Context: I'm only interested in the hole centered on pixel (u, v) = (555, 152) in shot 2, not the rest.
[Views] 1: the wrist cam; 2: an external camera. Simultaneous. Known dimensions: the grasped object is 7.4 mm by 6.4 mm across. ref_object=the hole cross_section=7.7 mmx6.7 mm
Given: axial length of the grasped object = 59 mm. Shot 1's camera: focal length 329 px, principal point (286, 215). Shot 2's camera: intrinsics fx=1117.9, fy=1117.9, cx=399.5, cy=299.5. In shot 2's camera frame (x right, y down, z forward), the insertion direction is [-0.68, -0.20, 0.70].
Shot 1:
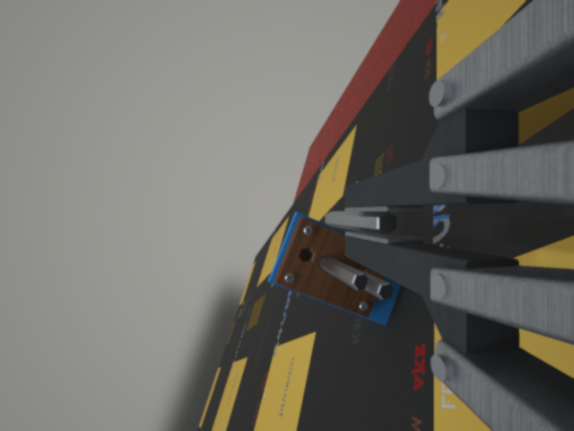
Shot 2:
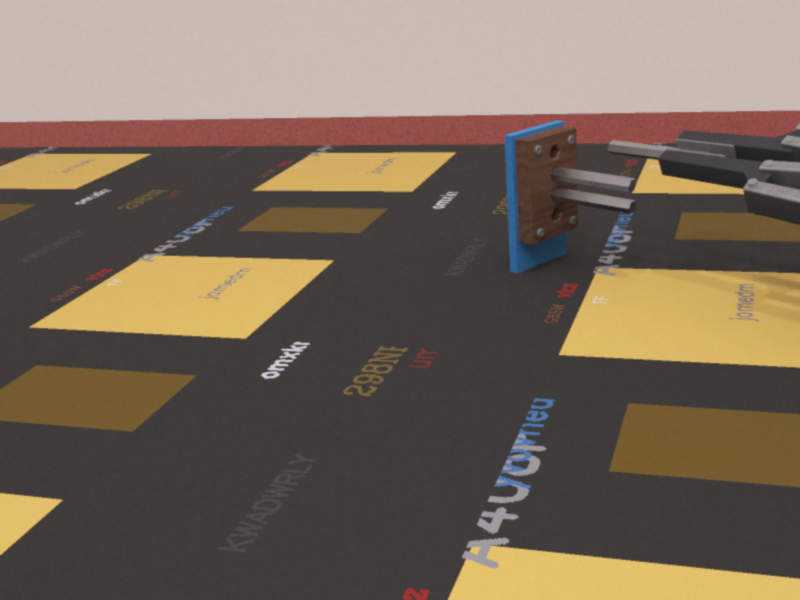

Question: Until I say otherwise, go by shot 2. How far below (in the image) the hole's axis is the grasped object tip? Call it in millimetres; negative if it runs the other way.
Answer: -6.8
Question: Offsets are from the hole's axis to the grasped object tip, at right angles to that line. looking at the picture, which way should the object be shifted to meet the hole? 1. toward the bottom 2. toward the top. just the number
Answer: 1
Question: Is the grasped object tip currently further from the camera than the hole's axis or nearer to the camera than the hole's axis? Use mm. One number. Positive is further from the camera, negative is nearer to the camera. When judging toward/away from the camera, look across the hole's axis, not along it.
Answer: +20.4
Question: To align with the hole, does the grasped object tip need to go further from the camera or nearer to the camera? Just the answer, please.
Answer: nearer
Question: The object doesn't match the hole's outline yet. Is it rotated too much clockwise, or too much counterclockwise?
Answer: It's rotated too much counterclockwise.
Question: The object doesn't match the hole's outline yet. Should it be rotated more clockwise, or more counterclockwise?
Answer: It should be rotated more clockwise.
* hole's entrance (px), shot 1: (306, 255)
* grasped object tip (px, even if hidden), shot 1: (331, 219)
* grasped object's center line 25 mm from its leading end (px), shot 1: (348, 220)
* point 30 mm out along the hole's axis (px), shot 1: (321, 263)
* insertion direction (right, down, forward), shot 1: [-0.16, -0.01, 0.99]
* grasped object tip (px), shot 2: (611, 146)
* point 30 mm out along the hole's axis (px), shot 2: (600, 158)
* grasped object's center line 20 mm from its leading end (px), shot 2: (642, 150)
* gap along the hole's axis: 21.0 mm
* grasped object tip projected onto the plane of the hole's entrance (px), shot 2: (580, 142)
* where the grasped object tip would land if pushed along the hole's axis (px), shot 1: (319, 218)
